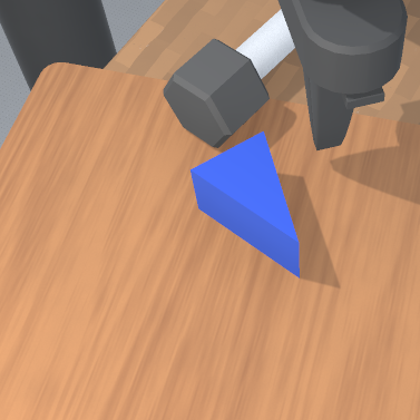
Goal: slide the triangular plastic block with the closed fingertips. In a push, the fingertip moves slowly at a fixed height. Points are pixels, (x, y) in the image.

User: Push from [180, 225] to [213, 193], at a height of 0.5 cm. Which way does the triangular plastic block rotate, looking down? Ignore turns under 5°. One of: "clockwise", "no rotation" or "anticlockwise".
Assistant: clockwise
